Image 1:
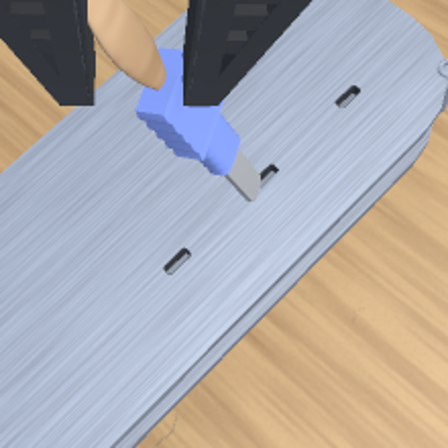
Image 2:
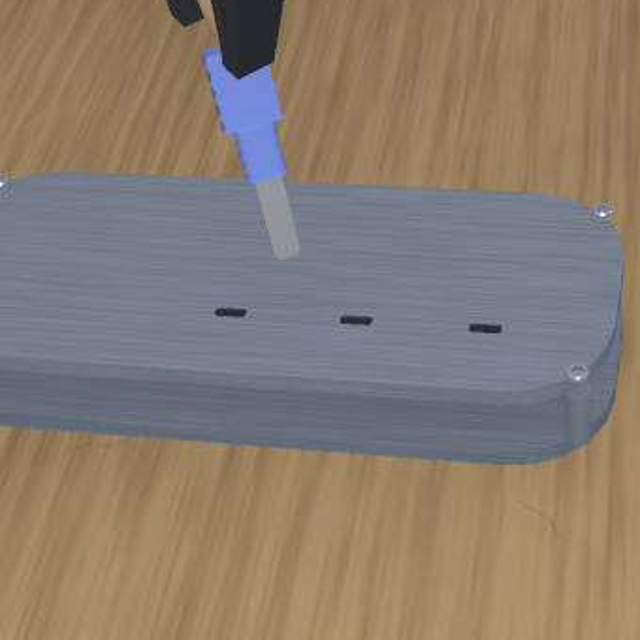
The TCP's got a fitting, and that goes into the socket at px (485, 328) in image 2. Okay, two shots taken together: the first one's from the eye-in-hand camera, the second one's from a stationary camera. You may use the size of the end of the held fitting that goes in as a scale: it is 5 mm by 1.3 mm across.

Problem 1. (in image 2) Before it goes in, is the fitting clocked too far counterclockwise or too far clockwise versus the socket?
counterclockwise

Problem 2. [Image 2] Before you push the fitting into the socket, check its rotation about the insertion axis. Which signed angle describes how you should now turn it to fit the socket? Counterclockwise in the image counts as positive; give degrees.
-27°

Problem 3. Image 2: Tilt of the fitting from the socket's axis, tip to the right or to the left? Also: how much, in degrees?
right, 6°

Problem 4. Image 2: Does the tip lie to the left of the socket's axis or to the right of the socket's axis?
left

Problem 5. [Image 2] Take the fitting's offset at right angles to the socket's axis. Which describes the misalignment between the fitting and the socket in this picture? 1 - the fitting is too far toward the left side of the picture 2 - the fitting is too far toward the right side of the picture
1

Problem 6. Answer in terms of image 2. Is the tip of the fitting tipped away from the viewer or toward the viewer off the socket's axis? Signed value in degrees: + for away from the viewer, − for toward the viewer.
-15

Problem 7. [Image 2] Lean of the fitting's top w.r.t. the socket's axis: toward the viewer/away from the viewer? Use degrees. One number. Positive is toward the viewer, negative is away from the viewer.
-15

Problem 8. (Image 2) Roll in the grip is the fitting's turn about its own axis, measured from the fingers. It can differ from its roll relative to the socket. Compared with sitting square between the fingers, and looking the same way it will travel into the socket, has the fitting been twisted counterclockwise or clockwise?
clockwise

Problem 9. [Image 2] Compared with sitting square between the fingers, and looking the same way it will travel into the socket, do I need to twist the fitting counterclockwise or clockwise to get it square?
counterclockwise
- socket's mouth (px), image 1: (347,96)
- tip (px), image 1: (256,191)
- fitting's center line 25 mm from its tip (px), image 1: (202,128)
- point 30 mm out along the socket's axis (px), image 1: (359,18)
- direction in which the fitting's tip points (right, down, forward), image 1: [0.43, 0.45, 0.78]
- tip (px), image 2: (288,257)
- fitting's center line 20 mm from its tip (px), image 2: (261,154)
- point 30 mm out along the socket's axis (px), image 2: (475,202)
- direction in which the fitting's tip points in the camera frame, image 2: [0.20, 0.87, 0.45]
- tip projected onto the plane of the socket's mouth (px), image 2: (304,342)
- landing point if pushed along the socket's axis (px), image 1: (260,228)

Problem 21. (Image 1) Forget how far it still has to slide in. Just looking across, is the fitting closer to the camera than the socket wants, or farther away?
closer

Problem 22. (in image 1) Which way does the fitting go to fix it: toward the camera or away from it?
Away from the camera, 29.9 mm.

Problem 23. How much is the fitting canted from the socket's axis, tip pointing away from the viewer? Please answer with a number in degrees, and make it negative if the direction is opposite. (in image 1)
-1

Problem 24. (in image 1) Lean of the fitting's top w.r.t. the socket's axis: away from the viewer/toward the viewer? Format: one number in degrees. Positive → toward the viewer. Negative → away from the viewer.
-1

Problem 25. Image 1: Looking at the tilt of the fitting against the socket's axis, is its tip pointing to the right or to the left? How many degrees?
right, 16°
